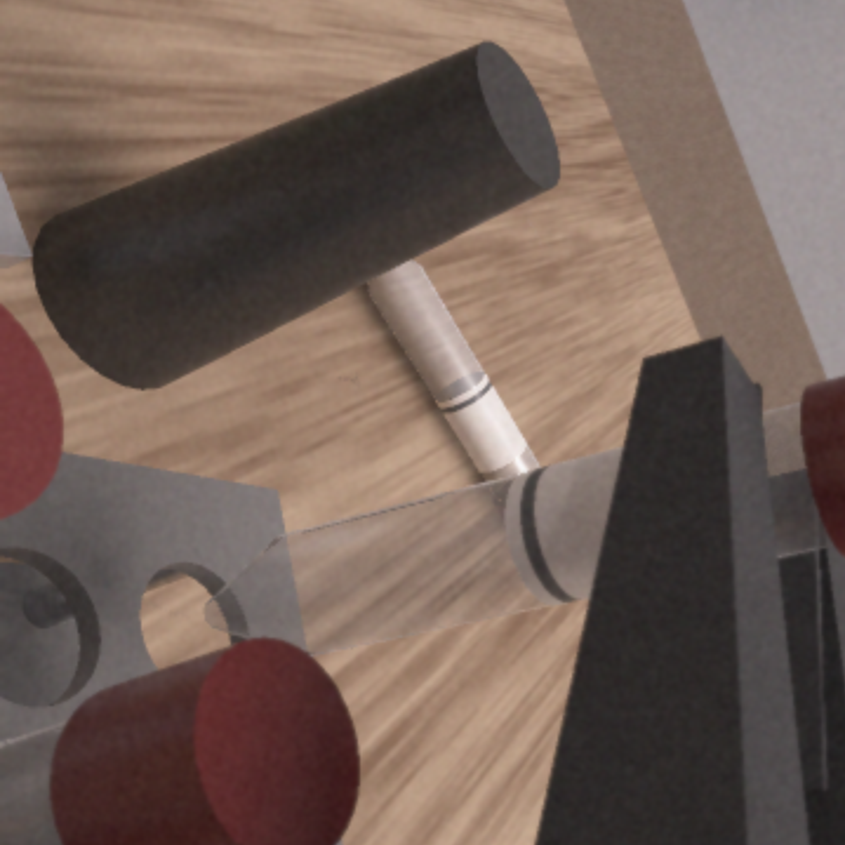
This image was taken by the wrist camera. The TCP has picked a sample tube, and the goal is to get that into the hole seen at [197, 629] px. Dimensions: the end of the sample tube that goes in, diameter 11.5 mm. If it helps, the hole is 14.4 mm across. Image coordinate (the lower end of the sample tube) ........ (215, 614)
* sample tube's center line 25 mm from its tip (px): (439, 562)
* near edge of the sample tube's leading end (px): (204, 617)
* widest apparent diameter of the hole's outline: 141 px
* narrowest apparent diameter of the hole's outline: 102 px
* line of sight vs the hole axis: 49°
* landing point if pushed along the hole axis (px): (139, 641)

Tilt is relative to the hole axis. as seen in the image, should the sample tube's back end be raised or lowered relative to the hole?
it should be raised.

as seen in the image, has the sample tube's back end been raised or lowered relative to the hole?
it's been lowered.

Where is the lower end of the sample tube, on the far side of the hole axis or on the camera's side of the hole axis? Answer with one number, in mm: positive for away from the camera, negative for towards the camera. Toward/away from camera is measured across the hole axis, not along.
-7.8

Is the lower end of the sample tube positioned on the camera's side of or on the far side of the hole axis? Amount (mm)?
7.8 mm to the camera's side

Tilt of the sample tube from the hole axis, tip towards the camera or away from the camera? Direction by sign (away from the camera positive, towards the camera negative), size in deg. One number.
3

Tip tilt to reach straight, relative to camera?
3° toward the camera.
